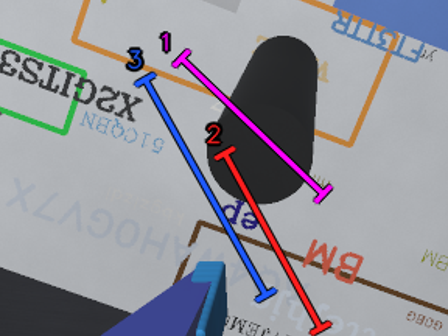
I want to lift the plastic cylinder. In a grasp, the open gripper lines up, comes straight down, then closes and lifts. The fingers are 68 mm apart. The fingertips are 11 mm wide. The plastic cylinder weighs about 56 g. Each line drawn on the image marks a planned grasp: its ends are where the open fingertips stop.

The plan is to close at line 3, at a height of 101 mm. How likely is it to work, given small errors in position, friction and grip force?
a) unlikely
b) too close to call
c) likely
a
